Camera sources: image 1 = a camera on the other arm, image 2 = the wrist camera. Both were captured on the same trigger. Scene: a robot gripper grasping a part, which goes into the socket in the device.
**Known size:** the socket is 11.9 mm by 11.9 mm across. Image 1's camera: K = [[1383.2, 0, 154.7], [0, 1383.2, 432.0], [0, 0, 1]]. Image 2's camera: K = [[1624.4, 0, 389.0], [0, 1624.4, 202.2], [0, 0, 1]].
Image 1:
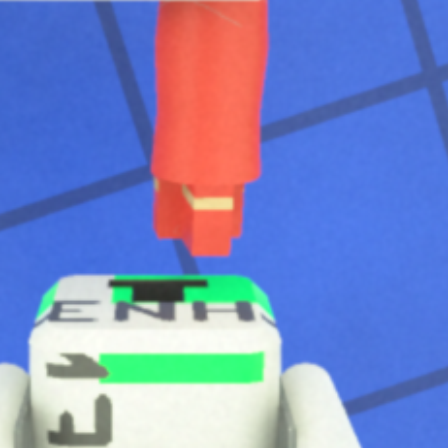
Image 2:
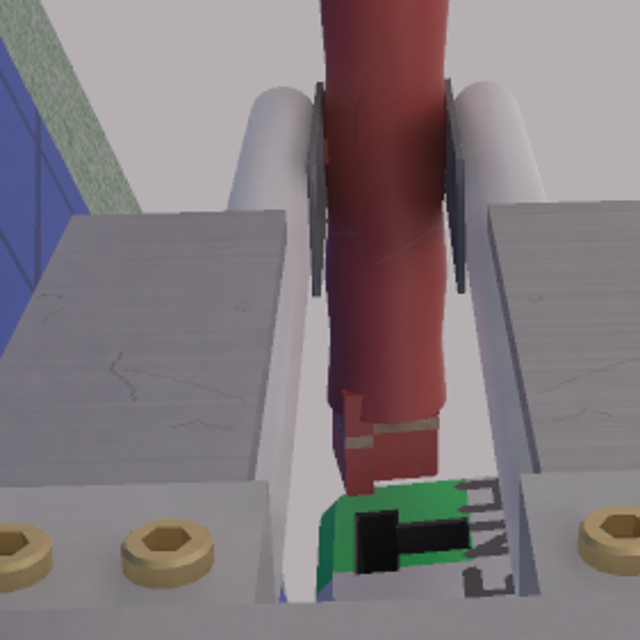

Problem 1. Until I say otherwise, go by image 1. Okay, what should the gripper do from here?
Tilt the part's back end 5° to the far side, pivoting on its tip. Roll it 9° clockwise, as seen from its back end. Move the part 5.4 mm left and 2.2 mm to the near side. Then push it straight in.
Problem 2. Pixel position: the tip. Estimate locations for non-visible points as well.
(202, 243)
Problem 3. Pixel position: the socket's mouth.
(158, 290)
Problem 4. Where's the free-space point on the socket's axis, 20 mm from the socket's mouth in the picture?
(158, 125)
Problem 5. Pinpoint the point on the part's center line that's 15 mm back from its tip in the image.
(208, 121)
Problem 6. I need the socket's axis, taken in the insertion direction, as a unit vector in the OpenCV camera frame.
[0.00, 0.94, 0.33]
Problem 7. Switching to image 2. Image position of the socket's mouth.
(411, 537)
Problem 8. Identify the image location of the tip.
(387, 470)
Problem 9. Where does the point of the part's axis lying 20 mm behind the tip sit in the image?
(386, 303)
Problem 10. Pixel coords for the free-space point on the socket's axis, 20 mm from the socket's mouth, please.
(393, 372)
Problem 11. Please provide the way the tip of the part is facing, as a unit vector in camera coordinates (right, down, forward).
[0.00, 0.95, 0.31]
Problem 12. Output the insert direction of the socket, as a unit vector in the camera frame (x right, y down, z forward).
[0.10, 0.94, 0.34]
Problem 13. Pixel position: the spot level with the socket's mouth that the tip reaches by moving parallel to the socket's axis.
(391, 513)
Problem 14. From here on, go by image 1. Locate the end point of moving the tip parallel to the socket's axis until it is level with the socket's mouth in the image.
(202, 286)
